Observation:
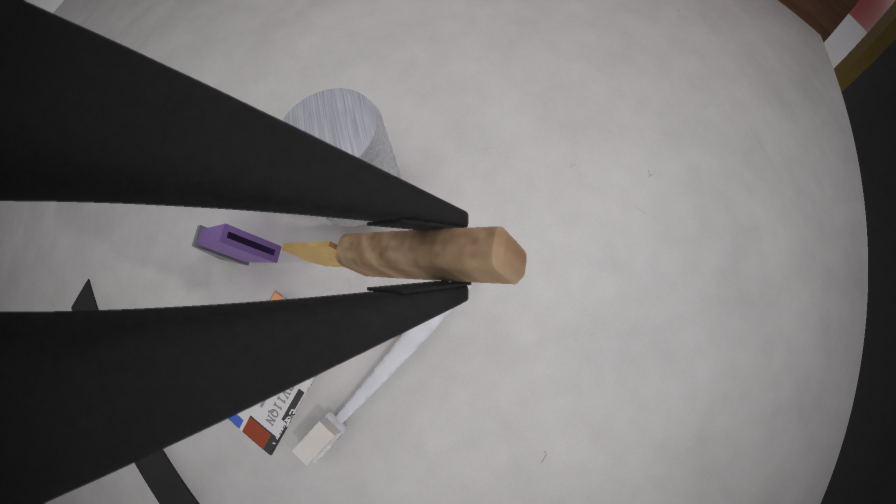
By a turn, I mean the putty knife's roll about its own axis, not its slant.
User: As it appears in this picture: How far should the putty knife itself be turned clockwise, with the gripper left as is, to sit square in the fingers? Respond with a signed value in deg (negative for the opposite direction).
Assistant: -20

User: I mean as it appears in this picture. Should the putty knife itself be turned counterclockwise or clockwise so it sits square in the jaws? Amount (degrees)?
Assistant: Counterclockwise, 20°

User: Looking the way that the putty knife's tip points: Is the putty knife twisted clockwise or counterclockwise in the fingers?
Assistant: Clockwise

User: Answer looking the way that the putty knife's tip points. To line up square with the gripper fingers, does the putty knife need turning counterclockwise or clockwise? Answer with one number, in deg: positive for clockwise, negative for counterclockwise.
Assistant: -20
